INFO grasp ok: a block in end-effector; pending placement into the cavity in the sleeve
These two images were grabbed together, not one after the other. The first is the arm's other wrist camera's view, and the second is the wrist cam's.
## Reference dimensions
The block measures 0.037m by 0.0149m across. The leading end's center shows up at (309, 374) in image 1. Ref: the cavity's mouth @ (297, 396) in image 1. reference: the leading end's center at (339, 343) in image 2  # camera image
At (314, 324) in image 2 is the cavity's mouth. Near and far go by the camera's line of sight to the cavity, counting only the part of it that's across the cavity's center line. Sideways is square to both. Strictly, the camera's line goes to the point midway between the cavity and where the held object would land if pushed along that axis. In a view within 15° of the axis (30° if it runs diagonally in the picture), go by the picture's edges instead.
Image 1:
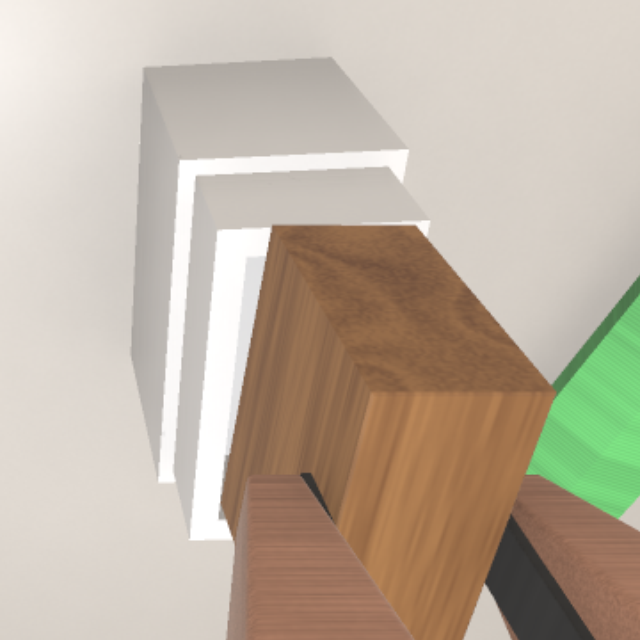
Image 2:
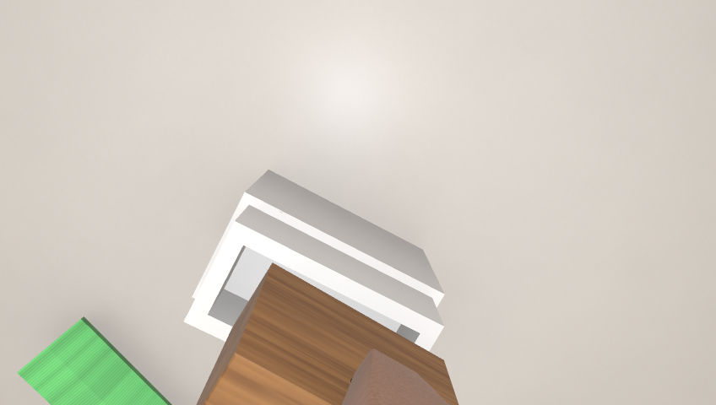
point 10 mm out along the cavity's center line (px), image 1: (319, 447)
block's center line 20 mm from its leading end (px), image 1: (366, 483)
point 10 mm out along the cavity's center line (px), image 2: (311, 348)
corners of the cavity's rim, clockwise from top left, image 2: (243, 245), (420, 333), (381, 397), (207, 314)
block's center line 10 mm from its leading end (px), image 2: (338, 372)
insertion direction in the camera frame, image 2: [-0.02, -0.20, 0.98]
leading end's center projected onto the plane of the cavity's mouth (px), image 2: (339, 335)
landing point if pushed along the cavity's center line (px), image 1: (302, 359)
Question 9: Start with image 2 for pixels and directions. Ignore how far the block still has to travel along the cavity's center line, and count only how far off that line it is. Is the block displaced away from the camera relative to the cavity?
Yes
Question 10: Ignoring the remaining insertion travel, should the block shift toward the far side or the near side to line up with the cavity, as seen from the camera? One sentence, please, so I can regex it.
It should shift toward the near side.
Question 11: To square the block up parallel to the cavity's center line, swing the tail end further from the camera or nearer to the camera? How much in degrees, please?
2° nearer
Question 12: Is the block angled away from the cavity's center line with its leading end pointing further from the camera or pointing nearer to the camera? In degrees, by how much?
2° nearer
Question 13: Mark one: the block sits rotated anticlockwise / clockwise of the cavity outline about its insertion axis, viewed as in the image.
clockwise
